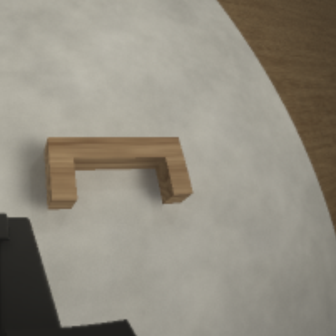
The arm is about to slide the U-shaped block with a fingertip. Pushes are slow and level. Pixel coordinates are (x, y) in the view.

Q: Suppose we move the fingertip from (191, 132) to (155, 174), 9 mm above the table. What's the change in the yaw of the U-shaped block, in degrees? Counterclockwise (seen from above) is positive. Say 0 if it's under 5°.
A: -19
